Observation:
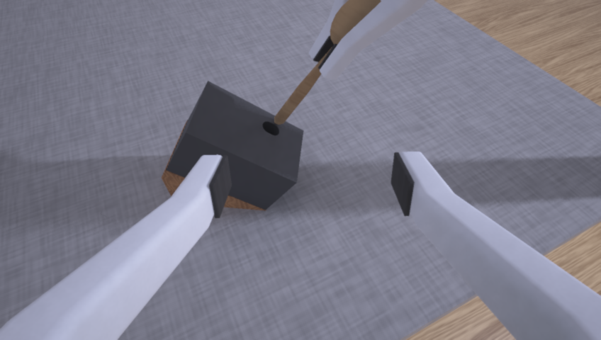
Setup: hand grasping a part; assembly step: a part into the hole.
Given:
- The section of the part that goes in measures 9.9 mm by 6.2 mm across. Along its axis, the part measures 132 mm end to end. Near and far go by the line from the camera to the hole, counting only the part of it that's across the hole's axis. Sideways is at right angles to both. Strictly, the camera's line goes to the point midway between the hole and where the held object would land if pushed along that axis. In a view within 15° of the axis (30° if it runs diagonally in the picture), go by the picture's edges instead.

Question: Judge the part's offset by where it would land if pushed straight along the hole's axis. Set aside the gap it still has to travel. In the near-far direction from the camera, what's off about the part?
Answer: It's too far from the camera.
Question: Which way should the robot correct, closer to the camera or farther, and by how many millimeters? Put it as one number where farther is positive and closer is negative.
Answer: -10.8 mm
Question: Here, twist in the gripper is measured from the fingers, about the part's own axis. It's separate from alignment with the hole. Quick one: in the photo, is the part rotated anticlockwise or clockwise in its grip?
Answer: It's rotated clockwise in its grip.
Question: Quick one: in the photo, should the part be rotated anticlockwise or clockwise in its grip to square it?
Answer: It should be rotated anticlockwise in its grip.
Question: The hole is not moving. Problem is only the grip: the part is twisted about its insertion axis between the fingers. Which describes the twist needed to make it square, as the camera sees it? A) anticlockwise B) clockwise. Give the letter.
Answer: A
